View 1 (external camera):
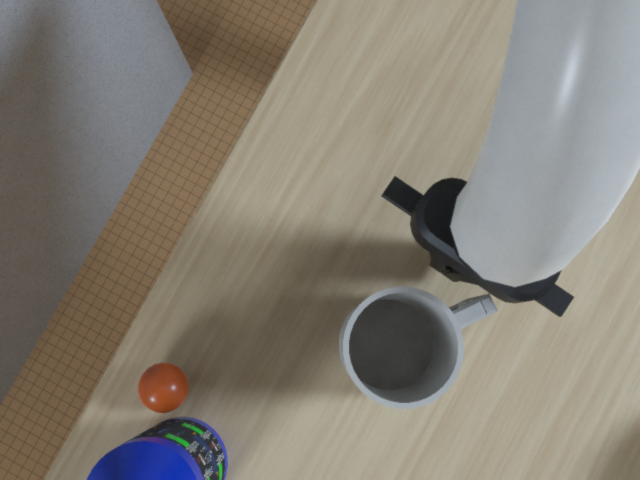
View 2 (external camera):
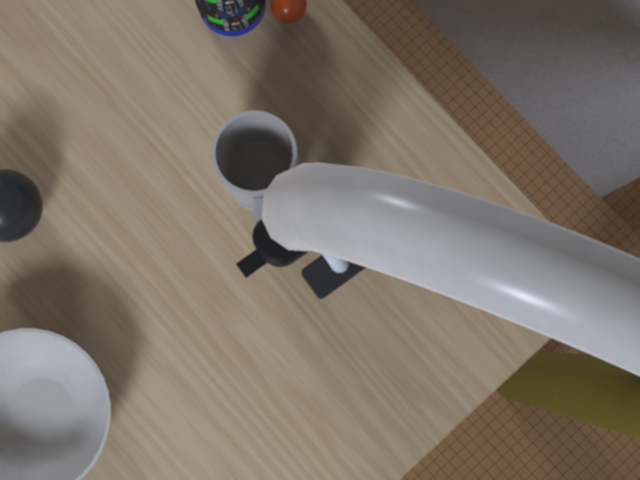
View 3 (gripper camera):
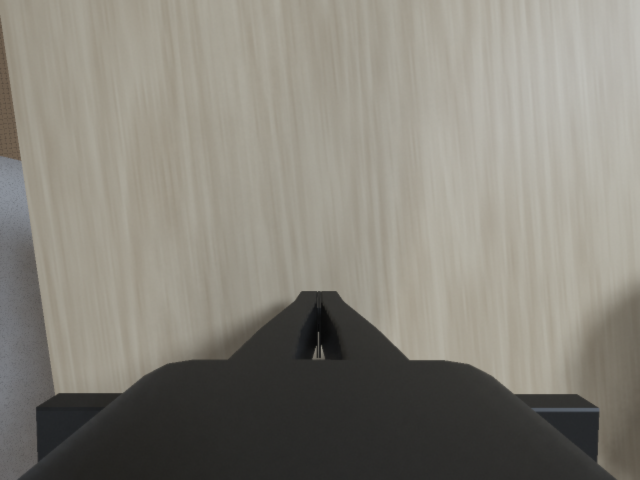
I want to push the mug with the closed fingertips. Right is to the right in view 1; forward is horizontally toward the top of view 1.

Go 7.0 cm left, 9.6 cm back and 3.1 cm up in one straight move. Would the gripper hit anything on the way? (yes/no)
yes
